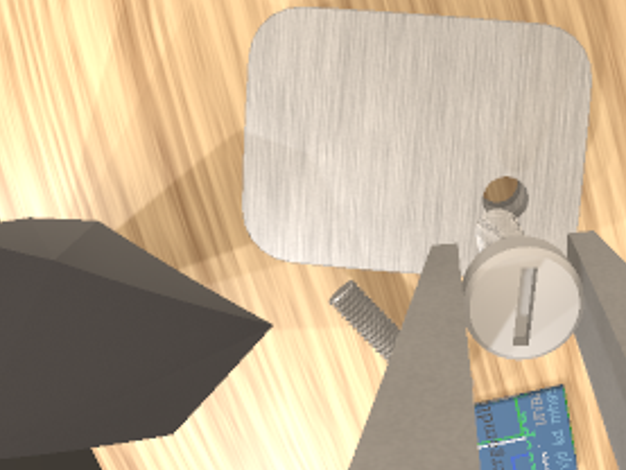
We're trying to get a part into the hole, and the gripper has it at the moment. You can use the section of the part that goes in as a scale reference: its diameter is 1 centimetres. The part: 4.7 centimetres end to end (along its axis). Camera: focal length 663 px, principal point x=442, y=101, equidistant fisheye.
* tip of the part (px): x=497, y=229
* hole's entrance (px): x=505, y=199
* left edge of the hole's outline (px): x=482, y=199
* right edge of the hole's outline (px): x=528, y=199
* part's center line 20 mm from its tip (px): x=506, y=256
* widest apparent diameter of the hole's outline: 46 px
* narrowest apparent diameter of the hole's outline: 45 px
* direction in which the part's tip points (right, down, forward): [-0.01, -0.06, 1.00]
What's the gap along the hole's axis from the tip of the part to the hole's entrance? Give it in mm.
Hard to tell when looking along the axis: probably 2 to 20 mm. A look from the side would help.
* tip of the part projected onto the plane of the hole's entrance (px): x=491, y=213
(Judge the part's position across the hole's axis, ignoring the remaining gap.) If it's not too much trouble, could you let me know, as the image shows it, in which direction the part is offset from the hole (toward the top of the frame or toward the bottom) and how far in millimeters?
Toward the bottom of the frame, 4 mm
